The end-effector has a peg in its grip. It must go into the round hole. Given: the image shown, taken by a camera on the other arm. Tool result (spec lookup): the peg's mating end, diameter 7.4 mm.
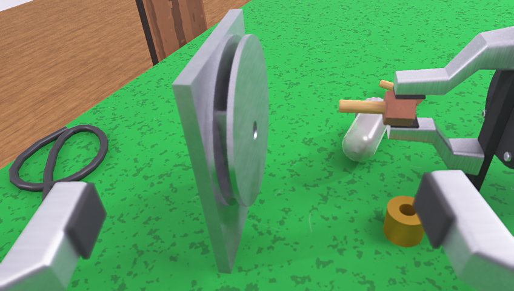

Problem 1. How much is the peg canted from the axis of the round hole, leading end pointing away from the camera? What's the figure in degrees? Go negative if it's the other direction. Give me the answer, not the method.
1
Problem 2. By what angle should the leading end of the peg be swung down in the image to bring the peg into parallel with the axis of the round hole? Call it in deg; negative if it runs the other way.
1
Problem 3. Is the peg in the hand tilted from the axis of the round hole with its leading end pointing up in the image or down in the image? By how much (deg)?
Up, 1°
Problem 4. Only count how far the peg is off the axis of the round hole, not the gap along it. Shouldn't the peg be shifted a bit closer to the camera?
Yes
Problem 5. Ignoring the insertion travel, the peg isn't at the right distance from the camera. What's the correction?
Bring it closer to the camera.
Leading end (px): [338, 106]
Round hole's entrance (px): [254, 130]
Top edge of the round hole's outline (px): [255, 121]
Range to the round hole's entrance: 19.8 cm
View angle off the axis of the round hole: 78°
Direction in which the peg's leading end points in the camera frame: [-0.98, -0.06, 0.20]
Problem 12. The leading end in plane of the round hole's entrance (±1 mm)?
No
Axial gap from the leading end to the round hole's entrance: 44.7 mm
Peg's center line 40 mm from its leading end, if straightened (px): [412, 107]
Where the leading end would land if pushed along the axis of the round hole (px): [263, 104]
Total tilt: 1°
